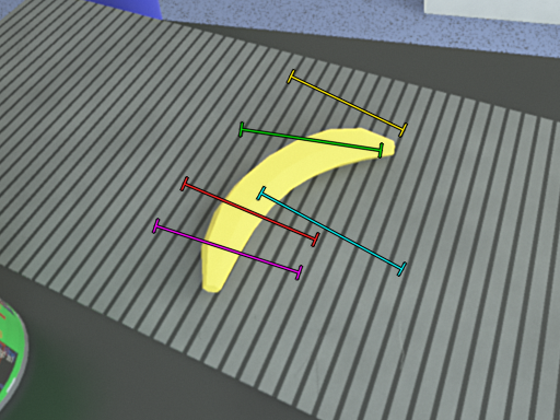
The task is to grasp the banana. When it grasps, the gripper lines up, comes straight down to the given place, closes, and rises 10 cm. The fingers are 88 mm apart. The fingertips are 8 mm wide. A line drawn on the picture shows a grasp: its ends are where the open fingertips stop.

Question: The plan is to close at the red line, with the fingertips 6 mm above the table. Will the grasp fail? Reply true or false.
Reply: false
